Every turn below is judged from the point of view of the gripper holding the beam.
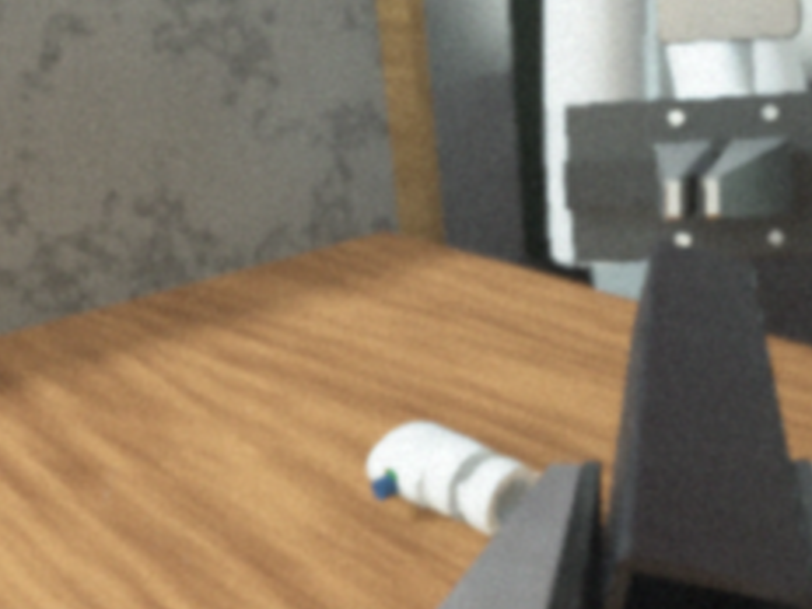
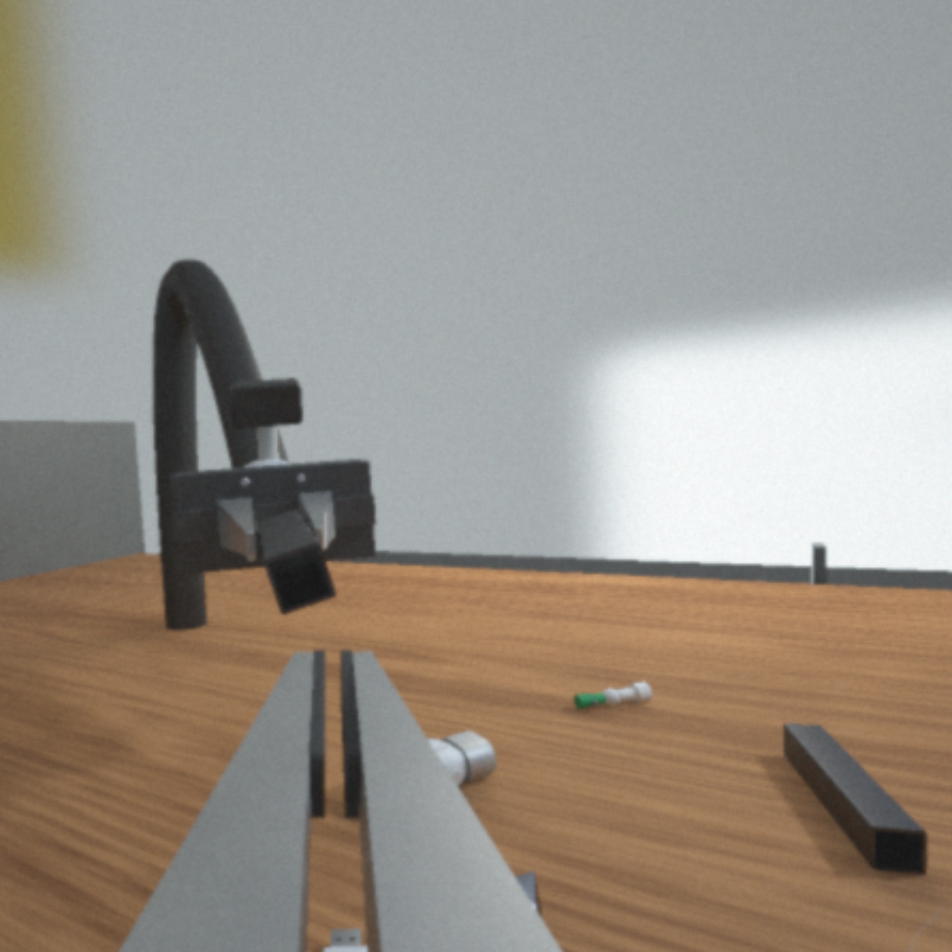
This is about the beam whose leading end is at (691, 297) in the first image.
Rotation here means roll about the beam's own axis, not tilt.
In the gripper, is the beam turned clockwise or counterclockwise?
clockwise
